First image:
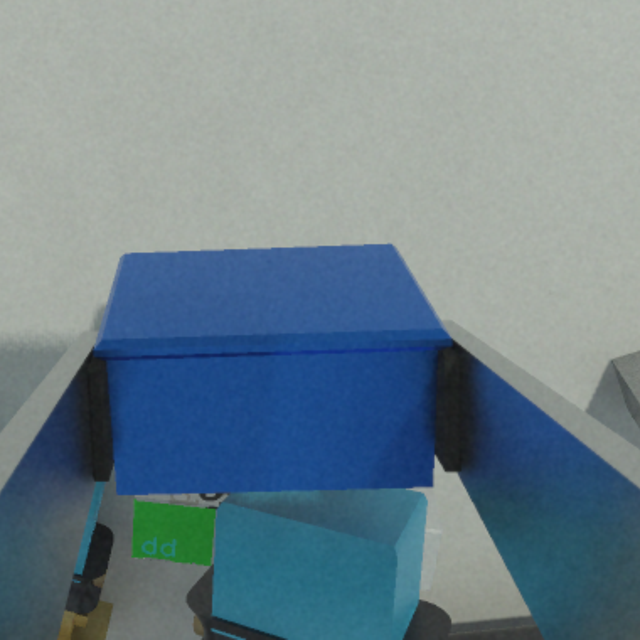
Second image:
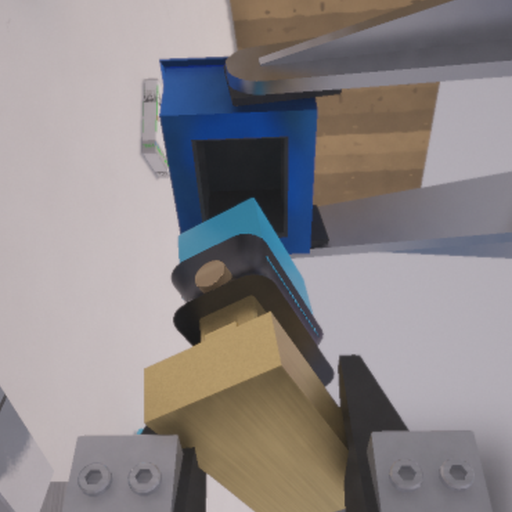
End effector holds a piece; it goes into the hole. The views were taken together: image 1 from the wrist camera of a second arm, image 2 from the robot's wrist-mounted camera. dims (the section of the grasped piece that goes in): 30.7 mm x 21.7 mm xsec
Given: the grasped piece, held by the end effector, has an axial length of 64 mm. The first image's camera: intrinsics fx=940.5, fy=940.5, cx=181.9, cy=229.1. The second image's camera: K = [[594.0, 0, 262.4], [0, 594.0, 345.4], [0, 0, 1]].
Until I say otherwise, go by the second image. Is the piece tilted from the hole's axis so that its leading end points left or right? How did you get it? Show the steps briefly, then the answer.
Leading end at [243, 255]
50 mm back along its center line: [269, 405]
If it were straight, that would be at [245, 417]
The difference has a component of 24.1 px right
At about 4.7 px/mm, that's 24.1 / 4.7 = 5.1 mm
Its rear end leans asin(5.1 / 50) = 6° that way, so its leading end points left
Answer: left

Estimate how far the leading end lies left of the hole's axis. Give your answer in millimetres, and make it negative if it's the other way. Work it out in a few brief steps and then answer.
Leading end at [243, 255], hole at [243, 192]
Gap along the axis ≈ 13.8 mm
Pushed straight in, it lands at [242, 220]
Its miss has a component of 1.1 px left
Scale that way ≈ 3.65 px/mm
Offset = 1.1 / 3.65 = 0.3 mm
Answer: 0.3

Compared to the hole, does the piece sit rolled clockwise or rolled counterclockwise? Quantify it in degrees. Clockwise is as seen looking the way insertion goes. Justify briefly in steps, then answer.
Across its leading end, its midline runs from [209, 271] to [277, 238]
Matched to the hole, that would run from [204, 259] to [281, 250]
So it's rolled about 25° counterclockwise
Answer: 25 degrees counterclockwise

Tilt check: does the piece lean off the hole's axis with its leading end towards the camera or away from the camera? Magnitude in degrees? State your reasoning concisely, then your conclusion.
If it were straight, the piece would be seen about 44° from end-on
It's seen about 39° from end-on
Its rear end leans 44 - 39 = 5° towards the camera, so its leading end points away from the camera
Answer: 5 degrees away

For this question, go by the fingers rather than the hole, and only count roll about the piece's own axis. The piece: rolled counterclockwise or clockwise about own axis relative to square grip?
counterclockwise

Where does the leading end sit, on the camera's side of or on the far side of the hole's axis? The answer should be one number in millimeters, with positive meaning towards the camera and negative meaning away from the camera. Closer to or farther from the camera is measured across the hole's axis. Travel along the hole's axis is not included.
-9.6

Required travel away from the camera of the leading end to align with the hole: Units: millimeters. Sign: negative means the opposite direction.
-9.6

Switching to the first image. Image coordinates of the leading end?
[324, 497]

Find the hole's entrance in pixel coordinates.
[266, 428]

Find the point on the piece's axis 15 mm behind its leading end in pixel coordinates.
[319, 577]

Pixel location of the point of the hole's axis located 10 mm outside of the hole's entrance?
[268, 481]

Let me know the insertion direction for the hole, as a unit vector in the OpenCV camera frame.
[-0.05, -0.96, -0.29]

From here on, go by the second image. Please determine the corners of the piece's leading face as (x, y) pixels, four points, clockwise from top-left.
[180, 234], [252, 197], [299, 274], [235, 303]

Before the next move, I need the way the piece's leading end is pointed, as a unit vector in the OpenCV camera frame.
[-0.13, -0.73, 0.66]

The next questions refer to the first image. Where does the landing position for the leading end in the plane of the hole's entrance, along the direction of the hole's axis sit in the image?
[324, 425]

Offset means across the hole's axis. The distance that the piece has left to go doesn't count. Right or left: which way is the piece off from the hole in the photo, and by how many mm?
Right, 9.5 mm

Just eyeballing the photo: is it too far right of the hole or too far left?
It's too far right.

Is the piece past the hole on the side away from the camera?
Yes

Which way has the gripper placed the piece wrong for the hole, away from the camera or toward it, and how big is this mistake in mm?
Away from the camera, 1.4 mm.
